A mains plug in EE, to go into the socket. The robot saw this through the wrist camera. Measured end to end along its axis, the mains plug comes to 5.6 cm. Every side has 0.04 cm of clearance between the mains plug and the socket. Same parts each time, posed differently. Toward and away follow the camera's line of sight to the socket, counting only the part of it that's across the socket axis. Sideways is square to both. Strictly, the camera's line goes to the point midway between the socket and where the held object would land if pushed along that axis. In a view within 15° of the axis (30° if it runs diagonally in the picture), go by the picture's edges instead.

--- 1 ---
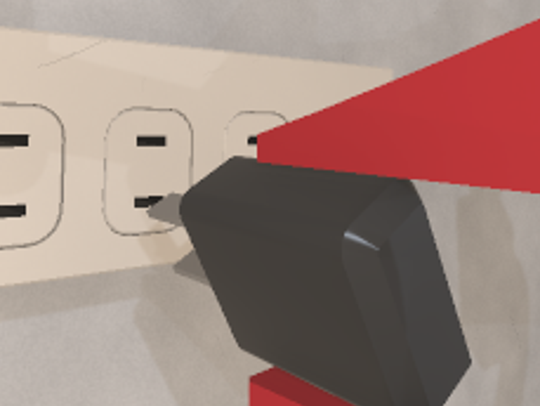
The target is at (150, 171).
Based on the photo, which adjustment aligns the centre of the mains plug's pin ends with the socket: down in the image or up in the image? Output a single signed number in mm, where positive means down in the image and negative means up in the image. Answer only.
-10.5

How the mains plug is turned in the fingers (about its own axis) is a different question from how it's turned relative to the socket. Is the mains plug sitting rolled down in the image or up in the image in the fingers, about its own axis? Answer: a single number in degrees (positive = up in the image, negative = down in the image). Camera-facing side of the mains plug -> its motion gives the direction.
-30
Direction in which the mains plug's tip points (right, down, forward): [-0.64, -0.01, 0.77]

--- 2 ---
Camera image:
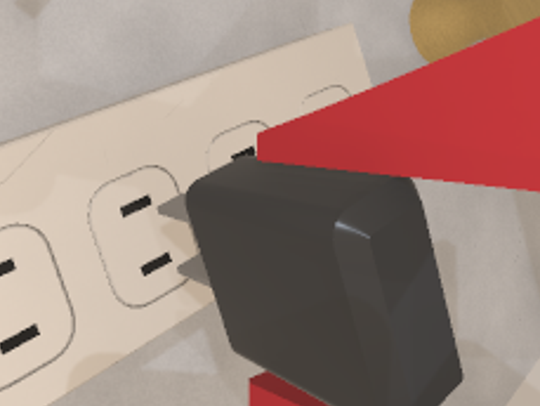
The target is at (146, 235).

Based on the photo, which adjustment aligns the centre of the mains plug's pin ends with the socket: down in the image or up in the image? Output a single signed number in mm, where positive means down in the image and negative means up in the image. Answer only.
1.1

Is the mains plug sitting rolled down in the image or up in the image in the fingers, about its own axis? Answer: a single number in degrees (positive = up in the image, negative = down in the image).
-22

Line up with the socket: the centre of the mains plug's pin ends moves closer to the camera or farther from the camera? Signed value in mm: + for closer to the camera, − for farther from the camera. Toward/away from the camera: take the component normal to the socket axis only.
1.9
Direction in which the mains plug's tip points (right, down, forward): [-0.59, 0.00, 0.81]

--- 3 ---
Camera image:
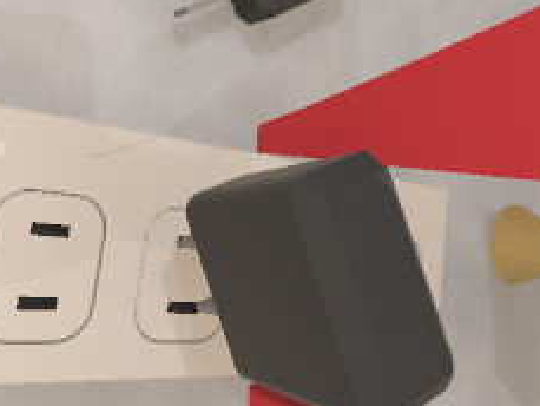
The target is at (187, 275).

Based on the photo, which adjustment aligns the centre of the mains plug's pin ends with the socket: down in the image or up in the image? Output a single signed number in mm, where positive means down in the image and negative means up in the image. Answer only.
1.8

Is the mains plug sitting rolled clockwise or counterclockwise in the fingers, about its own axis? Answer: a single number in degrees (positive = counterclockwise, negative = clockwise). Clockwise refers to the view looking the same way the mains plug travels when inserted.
17
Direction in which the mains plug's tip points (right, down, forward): [-0.45, 0.20, 0.87]
